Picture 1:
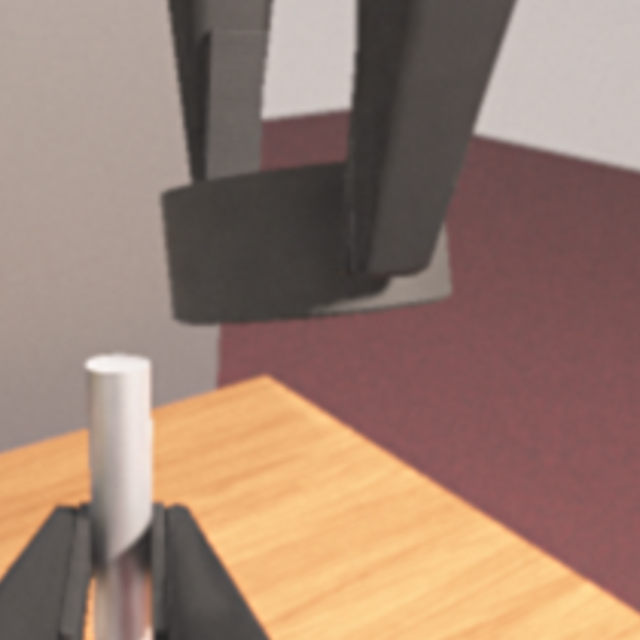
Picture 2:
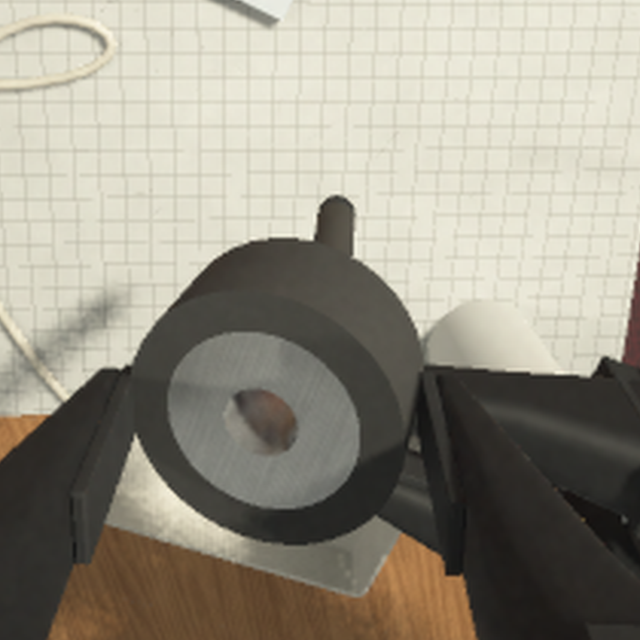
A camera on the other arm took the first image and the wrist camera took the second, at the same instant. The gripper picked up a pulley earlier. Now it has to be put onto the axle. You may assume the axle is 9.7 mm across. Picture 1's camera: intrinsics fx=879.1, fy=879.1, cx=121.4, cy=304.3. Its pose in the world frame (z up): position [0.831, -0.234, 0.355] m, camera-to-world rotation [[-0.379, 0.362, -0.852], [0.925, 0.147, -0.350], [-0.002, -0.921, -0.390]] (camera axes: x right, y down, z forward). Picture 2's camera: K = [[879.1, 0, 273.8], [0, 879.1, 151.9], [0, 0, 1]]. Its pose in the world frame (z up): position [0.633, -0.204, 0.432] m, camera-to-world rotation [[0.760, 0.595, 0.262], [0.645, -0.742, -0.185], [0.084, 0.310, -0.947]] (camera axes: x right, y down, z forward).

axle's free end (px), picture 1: (117, 363)
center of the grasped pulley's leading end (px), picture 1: (307, 309)
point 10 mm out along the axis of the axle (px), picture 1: (116, 299)
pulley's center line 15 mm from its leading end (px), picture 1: (298, 218)
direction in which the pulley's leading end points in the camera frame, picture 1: [0.11, 0.99, 0.04]
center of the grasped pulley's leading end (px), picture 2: (297, 353)
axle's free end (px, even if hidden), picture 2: (302, 495)
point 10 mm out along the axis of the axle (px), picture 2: (298, 530)
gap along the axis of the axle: 5.6 mm
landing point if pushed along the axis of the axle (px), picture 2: (300, 338)
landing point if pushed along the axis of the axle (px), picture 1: (306, 342)
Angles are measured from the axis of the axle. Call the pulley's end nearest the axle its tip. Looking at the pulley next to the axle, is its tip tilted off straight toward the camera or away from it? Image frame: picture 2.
Its tip is tilted off toward the camera.
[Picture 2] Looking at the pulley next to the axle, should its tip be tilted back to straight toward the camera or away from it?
Its tip should be tilted back away from the camera.
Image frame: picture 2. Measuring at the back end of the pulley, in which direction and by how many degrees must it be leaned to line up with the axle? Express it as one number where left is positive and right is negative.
-10.3°
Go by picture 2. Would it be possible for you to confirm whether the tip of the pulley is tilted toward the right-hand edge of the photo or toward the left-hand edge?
It is tilted toward the right-hand edge.
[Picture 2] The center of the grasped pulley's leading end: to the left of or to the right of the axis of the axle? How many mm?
4.5 mm left
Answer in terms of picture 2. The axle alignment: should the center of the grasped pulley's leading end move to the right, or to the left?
right
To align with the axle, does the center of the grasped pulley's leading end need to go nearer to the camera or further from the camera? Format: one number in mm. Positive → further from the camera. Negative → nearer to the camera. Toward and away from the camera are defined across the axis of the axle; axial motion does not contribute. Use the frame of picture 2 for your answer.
+32.7
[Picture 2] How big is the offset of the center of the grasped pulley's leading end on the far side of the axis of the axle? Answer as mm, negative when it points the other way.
-32.7
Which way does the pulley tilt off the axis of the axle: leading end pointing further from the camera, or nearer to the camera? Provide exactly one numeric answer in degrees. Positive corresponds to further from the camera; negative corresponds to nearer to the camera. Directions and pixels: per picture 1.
-8.9
